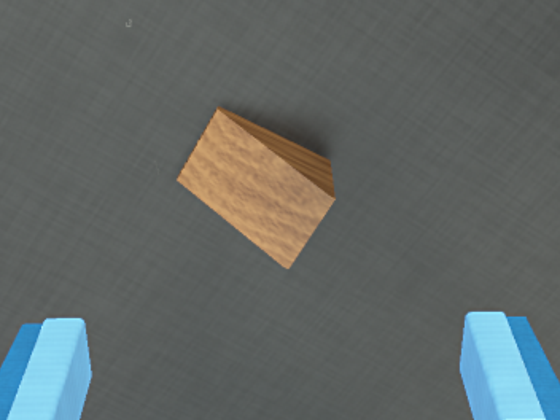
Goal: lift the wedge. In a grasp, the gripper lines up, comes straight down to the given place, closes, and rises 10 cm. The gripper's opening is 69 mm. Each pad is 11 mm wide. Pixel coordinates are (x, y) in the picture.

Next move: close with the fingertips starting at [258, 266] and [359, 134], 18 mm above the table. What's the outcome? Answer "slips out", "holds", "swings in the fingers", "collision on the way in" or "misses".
holds
